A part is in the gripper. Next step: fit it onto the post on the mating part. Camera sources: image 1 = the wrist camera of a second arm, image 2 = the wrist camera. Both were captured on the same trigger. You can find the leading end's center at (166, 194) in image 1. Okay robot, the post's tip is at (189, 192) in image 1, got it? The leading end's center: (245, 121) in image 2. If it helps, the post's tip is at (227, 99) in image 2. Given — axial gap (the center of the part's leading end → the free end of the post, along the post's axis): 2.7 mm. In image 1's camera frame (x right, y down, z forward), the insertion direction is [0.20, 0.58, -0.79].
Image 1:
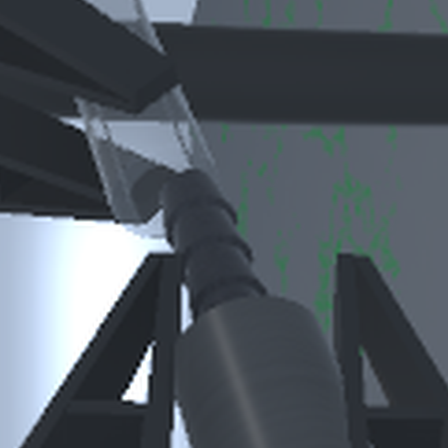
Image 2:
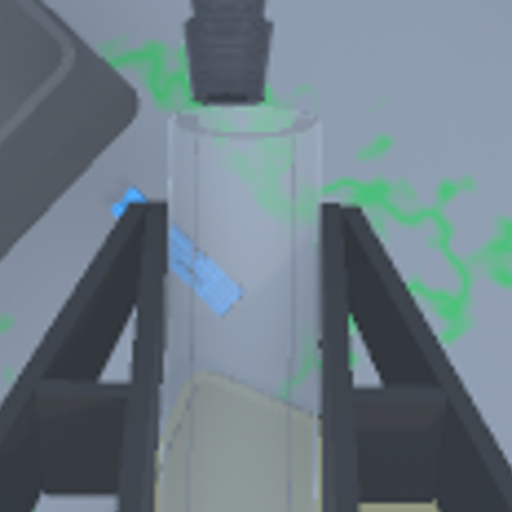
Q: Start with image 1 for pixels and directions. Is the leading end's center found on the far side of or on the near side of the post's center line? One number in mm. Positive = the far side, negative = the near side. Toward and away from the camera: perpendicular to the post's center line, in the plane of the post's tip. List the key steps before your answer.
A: Image 1: leading end at (166, 194), post at (189, 192)
Image 2: leading end at (245, 121), post at (227, 99)
Let g be the gap along the axis, d the offset away from image 1's camera, and s the offset to the right in image 1
s ≈ -2.7 mm
In image 1 it looks 0.7 mm out along the axis: 0.59 g - 0.8 d - 0.01 s = 0.7
In image 2 it looks 2.0 mm out along the axis: 0.97 g + 0.05 d + 0.22 s = 2.0
Solving: g = 2.6 mm, d = 1.1 mm
Answer: 1.1

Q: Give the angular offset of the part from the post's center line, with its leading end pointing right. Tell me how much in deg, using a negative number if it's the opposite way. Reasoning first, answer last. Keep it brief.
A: Leading end at (166, 194)
10 mm back along its center line: (149, 150)
If it were straight, that would be at (151, 150)
The difference has a component of 2.4 px left
At about 7.81 px/mm, that's 2.4 / 7.81 = 0.3 mm
Its back end leans asin(0.3 / 10) = 2° that way, so its leading end points right
Answer: 2

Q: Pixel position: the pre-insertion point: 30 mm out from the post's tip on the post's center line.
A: (146, 71)

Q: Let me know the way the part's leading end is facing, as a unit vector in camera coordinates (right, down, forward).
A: [0.24, 0.59, -0.78]

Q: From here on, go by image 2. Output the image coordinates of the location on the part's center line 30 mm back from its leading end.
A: (239, 449)

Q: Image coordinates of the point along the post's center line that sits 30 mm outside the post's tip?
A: (224, 421)

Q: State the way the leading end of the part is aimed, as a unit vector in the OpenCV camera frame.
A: [0.03, -0.98, 0.19]

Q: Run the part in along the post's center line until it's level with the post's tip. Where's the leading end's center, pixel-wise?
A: (245, 93)

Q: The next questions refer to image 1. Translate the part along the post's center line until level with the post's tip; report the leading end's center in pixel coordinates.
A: (170, 206)
